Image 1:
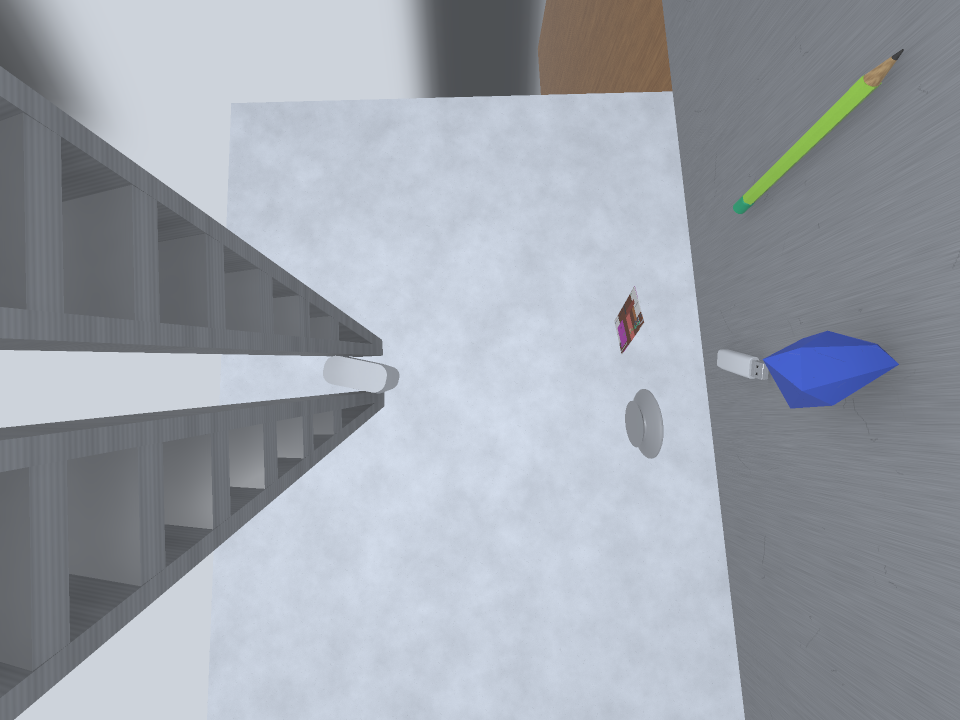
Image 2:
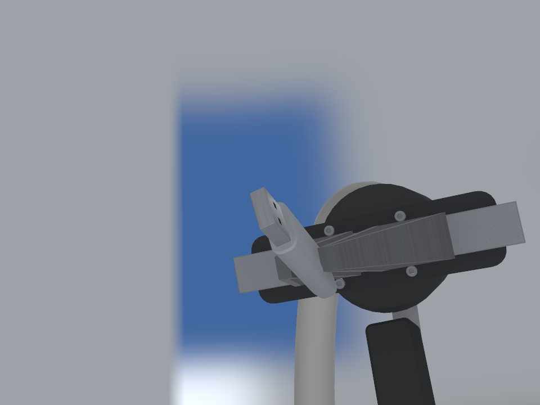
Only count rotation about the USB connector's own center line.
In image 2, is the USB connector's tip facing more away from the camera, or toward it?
Toward
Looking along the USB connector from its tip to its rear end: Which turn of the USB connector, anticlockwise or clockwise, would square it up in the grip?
Clockwise
